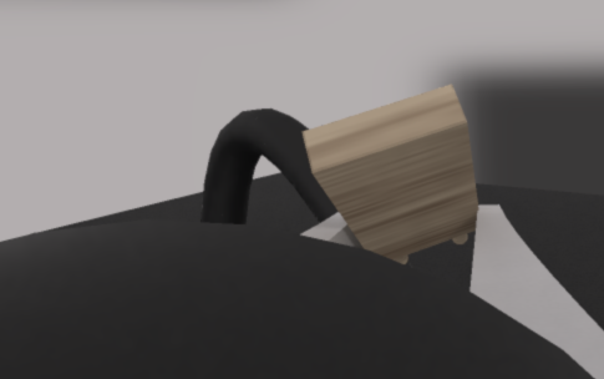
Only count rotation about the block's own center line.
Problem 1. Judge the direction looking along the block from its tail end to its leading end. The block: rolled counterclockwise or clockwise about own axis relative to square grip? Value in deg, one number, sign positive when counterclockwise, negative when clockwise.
18.2
